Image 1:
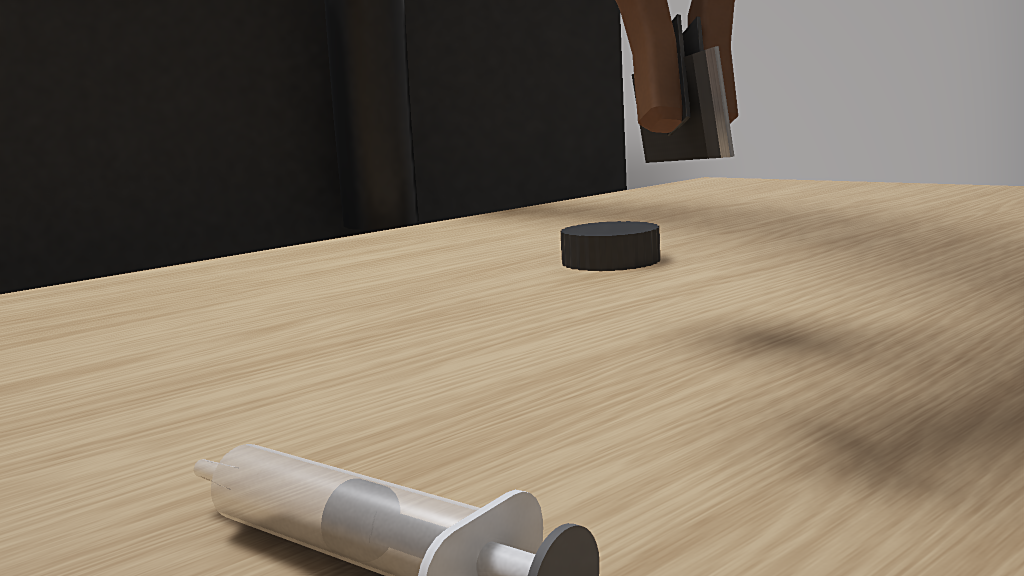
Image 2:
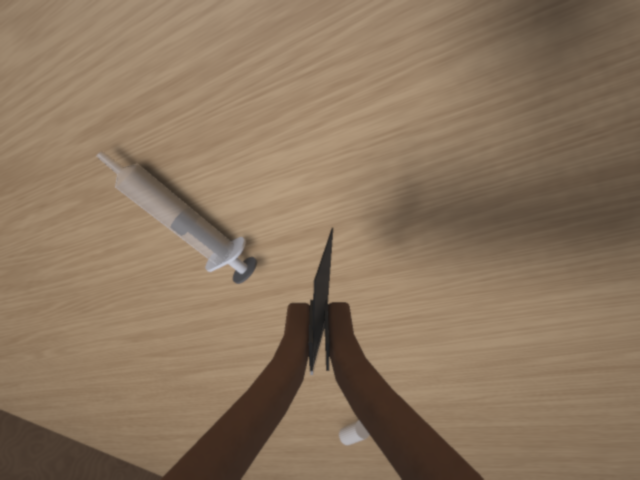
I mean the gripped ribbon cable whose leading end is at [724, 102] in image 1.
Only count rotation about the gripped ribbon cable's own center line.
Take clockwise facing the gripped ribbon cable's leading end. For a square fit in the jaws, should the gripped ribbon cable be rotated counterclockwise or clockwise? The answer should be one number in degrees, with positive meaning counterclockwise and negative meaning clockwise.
-14
